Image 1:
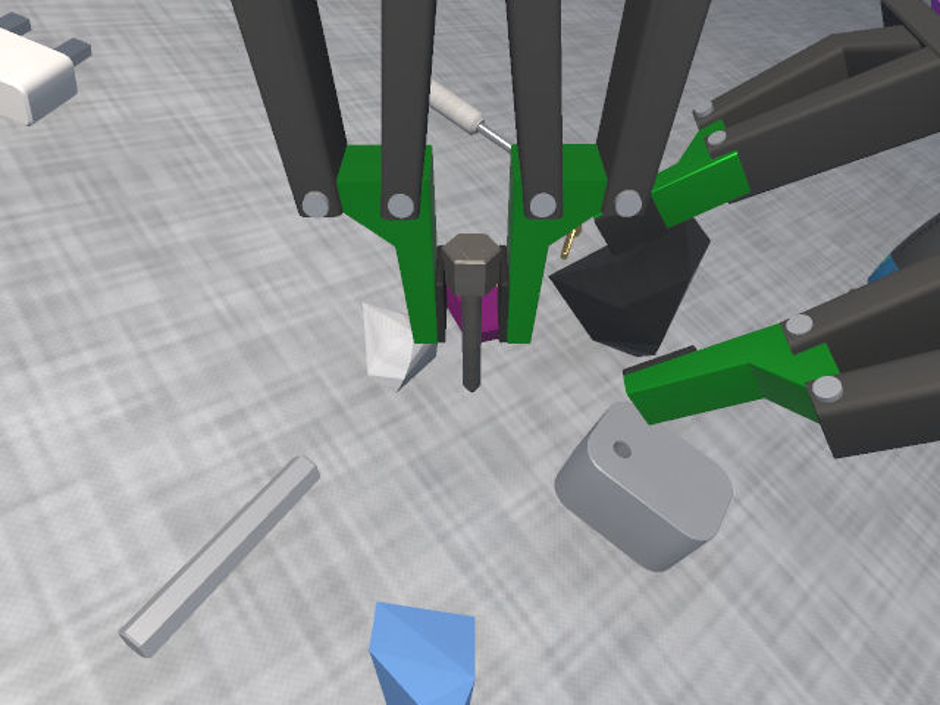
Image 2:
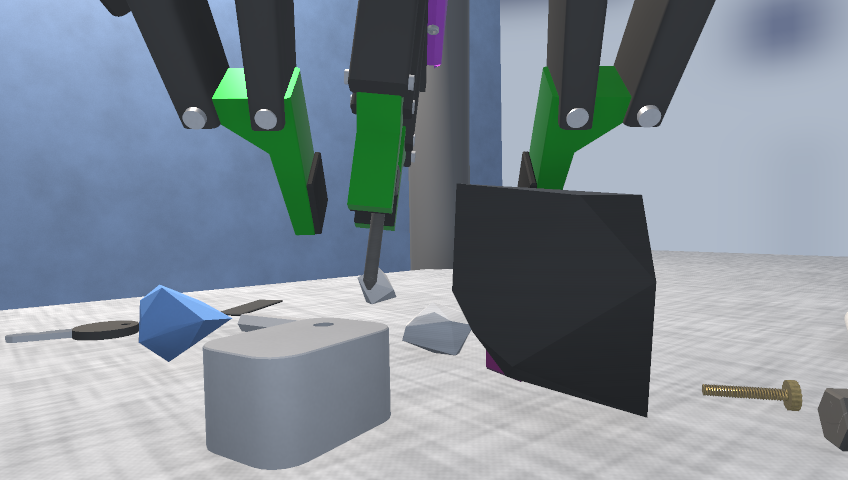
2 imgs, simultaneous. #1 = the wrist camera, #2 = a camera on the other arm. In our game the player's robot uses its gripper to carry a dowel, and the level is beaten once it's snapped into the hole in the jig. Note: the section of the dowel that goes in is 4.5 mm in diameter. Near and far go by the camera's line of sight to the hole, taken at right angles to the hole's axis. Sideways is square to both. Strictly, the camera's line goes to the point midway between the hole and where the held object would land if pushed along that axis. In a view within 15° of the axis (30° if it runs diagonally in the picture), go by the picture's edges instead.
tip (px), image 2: (368, 289)
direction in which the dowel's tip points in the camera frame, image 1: [0.00, 0.73, 0.69]
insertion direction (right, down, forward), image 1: [-0.30, 0.61, 0.73]
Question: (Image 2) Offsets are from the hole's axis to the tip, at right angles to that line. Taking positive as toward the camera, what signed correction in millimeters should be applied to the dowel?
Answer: +41.1 mm
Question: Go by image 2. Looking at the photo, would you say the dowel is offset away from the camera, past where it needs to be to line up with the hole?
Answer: Yes
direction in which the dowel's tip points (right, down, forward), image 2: [-0.10, 0.96, -0.26]
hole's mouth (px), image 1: (622, 449)
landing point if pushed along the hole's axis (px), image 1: (468, 397)
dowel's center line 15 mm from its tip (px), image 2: (374, 245)
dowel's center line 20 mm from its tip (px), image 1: (471, 331)
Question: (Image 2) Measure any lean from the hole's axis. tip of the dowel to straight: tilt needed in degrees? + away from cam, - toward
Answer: +17°
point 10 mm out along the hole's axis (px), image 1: (641, 429)
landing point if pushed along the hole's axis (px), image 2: (369, 299)
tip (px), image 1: (471, 390)
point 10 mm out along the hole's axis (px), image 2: (322, 284)
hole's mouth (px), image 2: (323, 324)
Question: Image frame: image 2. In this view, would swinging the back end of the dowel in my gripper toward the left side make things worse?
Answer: No
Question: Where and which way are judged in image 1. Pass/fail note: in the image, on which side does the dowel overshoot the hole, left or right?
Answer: Left
